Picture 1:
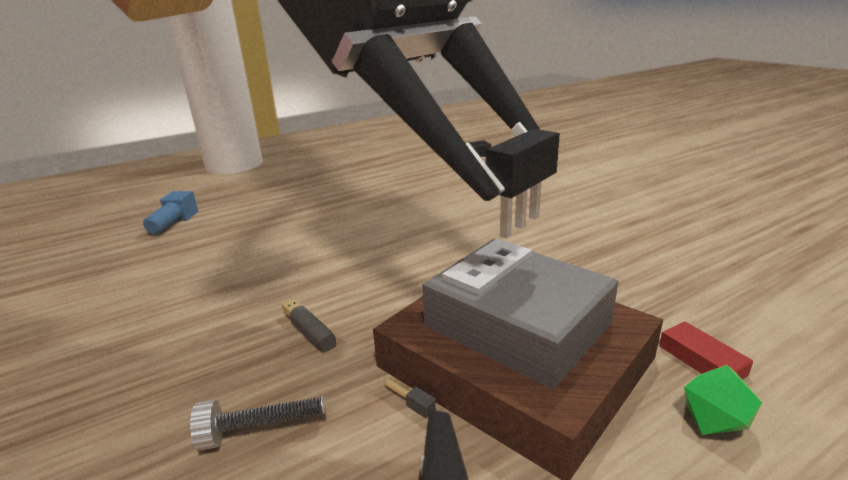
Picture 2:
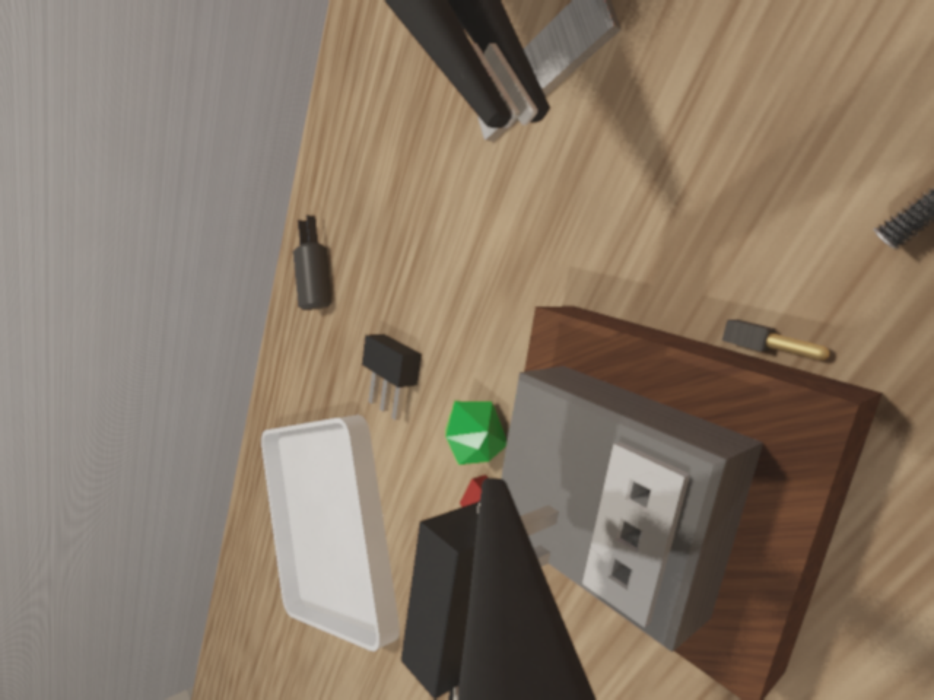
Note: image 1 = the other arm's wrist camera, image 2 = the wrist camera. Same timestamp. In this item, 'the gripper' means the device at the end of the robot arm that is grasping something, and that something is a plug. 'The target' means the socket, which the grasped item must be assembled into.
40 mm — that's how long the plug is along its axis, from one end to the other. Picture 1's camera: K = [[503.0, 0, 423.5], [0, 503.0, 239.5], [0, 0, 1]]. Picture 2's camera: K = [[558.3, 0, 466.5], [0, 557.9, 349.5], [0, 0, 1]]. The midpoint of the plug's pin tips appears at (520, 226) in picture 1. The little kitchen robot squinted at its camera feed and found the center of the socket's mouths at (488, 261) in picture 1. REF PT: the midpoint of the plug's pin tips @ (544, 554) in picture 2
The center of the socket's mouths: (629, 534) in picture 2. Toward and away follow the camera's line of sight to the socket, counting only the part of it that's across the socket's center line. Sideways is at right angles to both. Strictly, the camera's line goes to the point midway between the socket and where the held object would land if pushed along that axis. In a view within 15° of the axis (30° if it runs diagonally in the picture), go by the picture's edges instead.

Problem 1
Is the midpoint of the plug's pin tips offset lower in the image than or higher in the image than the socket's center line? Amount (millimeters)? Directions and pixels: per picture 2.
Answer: 5.1 mm higher

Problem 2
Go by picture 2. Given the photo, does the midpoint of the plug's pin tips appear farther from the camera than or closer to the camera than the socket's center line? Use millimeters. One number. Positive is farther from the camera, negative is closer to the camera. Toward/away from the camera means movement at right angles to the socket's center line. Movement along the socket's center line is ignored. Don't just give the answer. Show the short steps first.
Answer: Picture 2: leading end at (544, 554), socket at (629, 534)
Picture 1: leading end at (520, 226), socket at (488, 261)
Let g be the gap along the axis, d the offset away from picture 2's camera, and s the offset downward in picture 2
s ≈ -5.1 mm
In picture 2 it looks 21.9 mm out along the axis: 0.61 g + 0.79 d + 0.02 s = 21.9
In picture 1 it looks 16.1 mm out along the axis: 0.87 g + 0.14 d + 0.47 s = 16.1
Solving: g = 19.2 mm, d = 13.1 mm
Answer: 13.1

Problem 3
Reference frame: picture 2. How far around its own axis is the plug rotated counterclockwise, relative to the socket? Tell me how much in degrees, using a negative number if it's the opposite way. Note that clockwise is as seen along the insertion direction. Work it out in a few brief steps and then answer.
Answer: Across its leading end, its midline runs from (539, 550) to (549, 558)
Matched to the socket, that would run from (539, 550) to (549, 558)
So it's rolled about 0°
Answer: 0
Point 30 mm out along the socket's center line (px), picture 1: (489, 203)
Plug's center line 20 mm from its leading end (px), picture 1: (522, 184)
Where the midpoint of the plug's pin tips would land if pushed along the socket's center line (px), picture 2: (587, 533)
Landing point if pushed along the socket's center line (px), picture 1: (518, 263)

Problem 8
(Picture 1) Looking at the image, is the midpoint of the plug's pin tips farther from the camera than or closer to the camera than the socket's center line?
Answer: Closer
